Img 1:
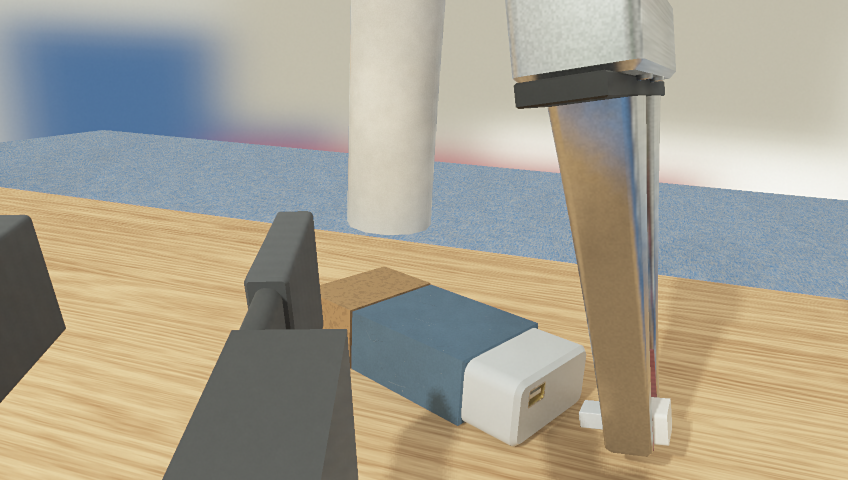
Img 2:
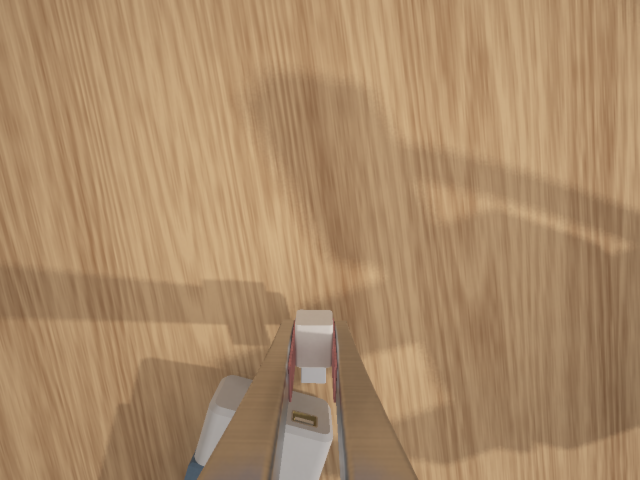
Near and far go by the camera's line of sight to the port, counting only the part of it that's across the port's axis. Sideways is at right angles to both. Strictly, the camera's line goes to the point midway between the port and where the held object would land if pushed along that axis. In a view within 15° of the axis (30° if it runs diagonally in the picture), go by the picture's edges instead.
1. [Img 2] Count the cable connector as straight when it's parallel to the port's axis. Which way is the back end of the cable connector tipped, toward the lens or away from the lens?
Toward the lens
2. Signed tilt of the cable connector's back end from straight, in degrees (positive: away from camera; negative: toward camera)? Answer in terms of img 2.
-15°
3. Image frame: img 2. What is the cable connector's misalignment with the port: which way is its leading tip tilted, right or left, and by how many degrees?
Right, 14 degrees
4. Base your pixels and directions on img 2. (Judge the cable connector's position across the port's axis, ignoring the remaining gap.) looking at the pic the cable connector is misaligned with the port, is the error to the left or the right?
to the left
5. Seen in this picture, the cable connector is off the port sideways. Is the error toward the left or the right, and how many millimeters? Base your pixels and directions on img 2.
Toward the left, 2 mm
